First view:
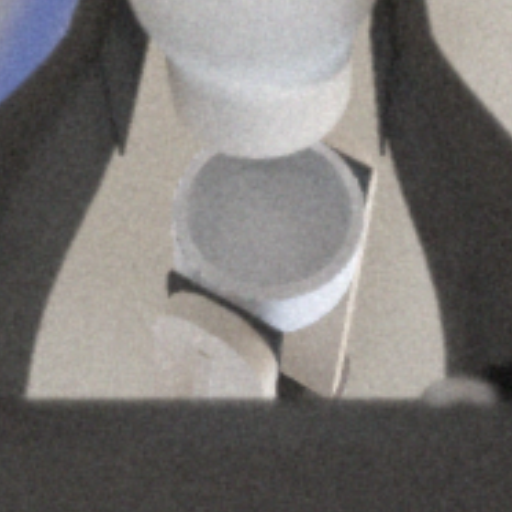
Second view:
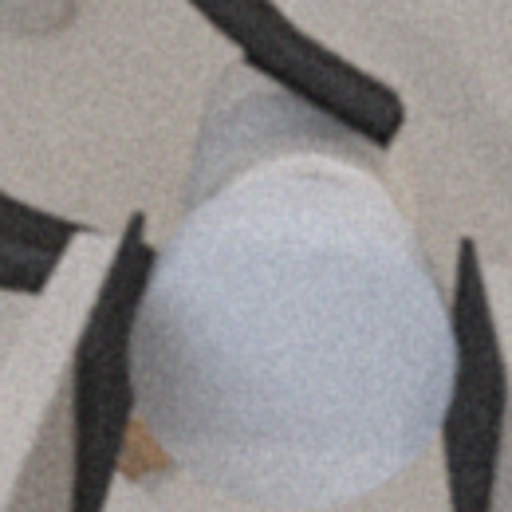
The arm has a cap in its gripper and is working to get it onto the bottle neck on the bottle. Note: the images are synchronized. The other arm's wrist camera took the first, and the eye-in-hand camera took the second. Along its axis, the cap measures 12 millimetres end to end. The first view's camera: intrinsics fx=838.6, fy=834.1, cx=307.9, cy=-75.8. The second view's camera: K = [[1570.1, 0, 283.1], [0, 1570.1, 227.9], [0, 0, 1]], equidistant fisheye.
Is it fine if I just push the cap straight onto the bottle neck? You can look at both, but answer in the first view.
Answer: No. Swing the cap's tail end 4.4° to the right, pivoting on its leading end. Move the cap 2.2 mm away from the viewer. Then slide it straight on.
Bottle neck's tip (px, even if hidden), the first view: (261,84)
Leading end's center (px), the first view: (269,205)
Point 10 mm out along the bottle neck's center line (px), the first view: (263,124)
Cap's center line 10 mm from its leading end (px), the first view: (266,236)
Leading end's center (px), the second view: (294,322)
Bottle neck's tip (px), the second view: (304,259)
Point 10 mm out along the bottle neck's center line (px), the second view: (305,281)
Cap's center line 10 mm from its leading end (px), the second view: (292,358)
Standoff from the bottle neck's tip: 30.2 mm
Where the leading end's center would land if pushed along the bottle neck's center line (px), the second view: (291,248)
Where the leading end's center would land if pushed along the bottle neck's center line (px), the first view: (263,95)
